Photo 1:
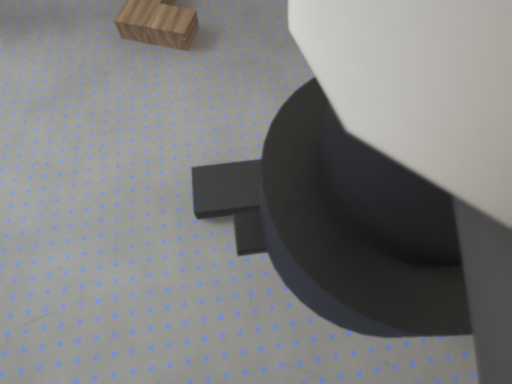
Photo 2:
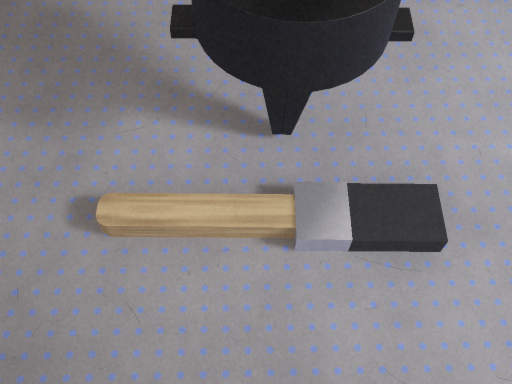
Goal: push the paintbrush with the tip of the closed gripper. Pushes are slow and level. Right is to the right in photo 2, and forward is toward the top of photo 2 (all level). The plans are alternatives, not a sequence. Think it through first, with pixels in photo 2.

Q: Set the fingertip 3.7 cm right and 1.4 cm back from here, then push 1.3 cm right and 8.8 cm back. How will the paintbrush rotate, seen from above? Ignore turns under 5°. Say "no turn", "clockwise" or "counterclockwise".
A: Center of mass: (289, 216)
Path: (353, 151) to (400, 314)
Looking along the push, its line passes 4.0 cm left of the center of mass.
Pushing on the left turns it clockwise.
Answer: clockwise

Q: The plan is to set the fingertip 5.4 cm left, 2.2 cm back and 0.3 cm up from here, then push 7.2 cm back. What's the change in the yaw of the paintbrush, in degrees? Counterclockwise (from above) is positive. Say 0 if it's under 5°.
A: Center of mass: (289, 216)
Path: (177, 159) to (165, 293)
Looking along the push, its line passes 5.7 cm right of the center of mass.
Pushing on the right turns it counterclockwise.
Answer: 31
